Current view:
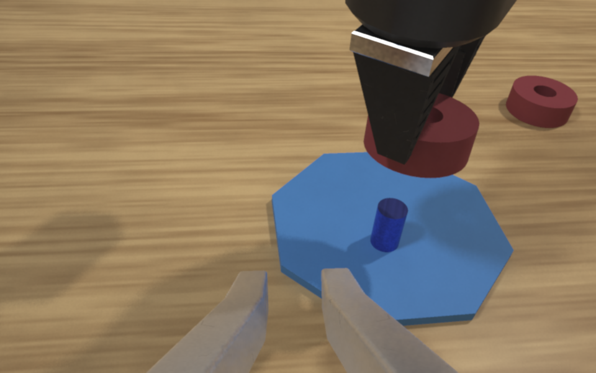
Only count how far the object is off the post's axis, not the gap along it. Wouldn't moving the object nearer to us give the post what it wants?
No
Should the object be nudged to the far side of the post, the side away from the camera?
Yes
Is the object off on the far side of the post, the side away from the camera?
No
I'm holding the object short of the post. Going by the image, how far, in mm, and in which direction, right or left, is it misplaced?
2.9 mm, right
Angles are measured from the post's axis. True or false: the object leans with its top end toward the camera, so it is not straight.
False
